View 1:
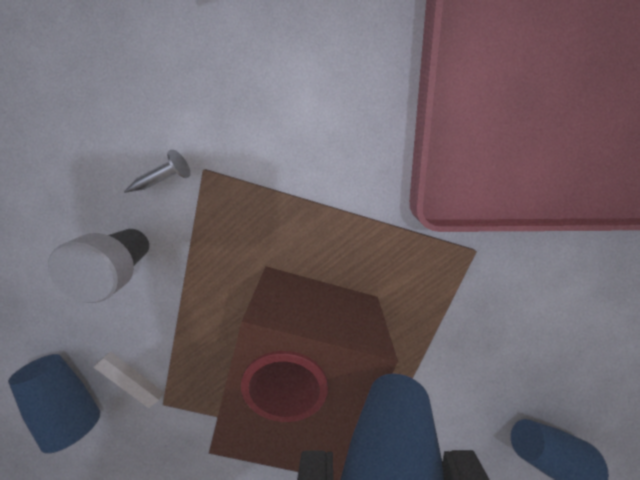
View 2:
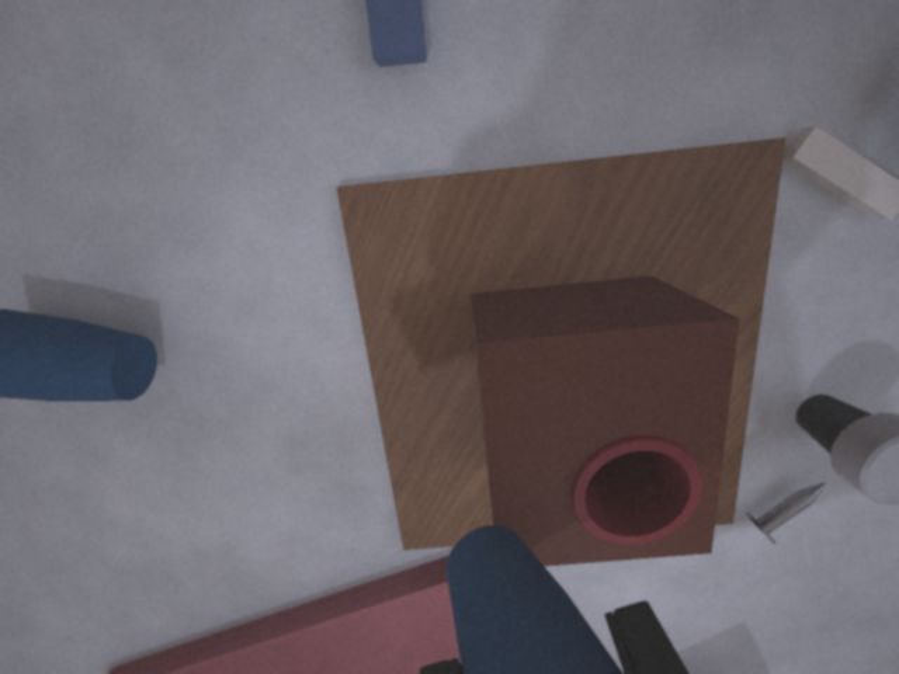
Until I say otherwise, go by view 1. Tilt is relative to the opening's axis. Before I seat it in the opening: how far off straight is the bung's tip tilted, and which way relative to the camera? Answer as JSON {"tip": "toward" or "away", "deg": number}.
{"tip": "away", "deg": 2}
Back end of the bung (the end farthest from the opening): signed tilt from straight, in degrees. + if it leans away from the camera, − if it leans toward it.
-2°
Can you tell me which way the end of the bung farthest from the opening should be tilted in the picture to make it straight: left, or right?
Right
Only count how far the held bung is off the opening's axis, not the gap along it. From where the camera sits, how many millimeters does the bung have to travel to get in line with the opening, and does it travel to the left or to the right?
42.4 mm, to the left
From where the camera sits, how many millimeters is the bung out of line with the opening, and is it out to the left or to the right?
42.4 mm, to the right
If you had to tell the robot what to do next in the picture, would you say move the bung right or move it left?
I'd say move it left.
